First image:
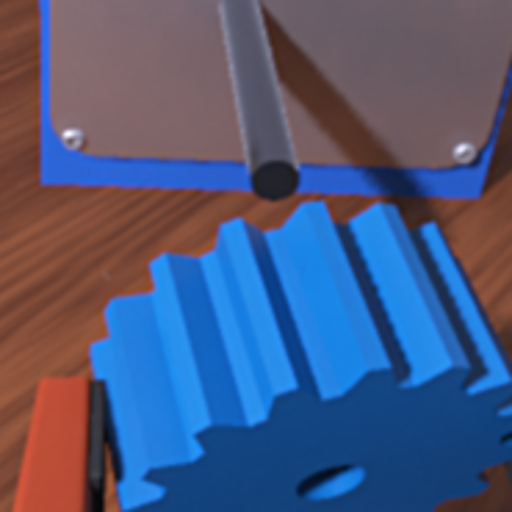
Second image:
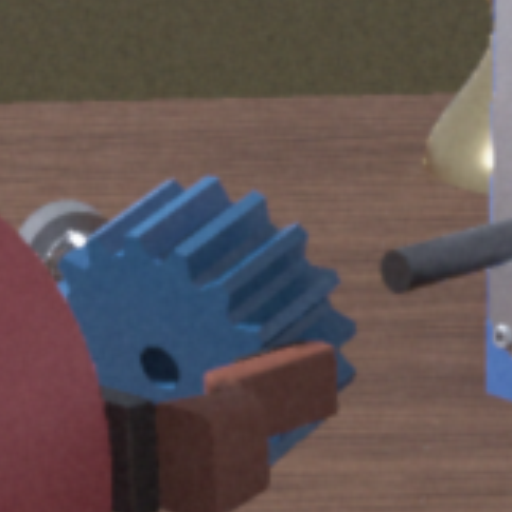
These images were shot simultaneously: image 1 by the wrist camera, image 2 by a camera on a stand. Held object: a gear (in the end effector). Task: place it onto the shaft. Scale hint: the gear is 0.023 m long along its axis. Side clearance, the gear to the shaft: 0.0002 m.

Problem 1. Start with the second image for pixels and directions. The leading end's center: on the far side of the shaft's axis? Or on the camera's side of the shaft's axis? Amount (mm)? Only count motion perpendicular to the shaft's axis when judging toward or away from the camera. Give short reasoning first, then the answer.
The second image: leading end at x=237, y=306, shaft at x=395, y=272
The first image: leading end at x=277, y=325, shaft at x=275, y=181
Let g be the gap along the axis, d the offset away from the second image's camera, and s the offset downward in the second image
s ≈ -1.6 mm
In the second image it looks 28.5 mm out along the axis: 0.74 g + 0.67 d = 28.5
In the first image it looks -3.8 mm across the axis (right is positive): -0.99 d + 0.1 s = -3.8
Solving: g = 35.2 mm, d = 3.7 mm
So: 3.7 mm to the far side

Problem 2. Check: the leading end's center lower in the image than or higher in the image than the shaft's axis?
Higher

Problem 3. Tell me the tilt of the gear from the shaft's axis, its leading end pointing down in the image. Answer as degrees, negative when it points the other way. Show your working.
Leading end at x=237, y=306
20 mm back along its center line: x=170, y=359
If it were straight, that would be at x=151, y=330
The difference has a component of 32.4 px down in the image
At about 5.71 px/mm, that's 32.4 / 5.71 = 5.7 mm
Its back end leans asin(5.7 / 20) = 17° that way, so its leading end points up in the image
So: -17

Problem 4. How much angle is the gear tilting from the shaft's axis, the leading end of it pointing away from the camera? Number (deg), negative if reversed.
5
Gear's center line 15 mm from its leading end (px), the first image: x=310, y=423
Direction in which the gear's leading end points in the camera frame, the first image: [-0.19, -0.73, 0.66]
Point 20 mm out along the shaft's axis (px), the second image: x=315, y=294
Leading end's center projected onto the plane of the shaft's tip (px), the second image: x=380, y=267
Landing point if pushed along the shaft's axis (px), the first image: x=251, y=179
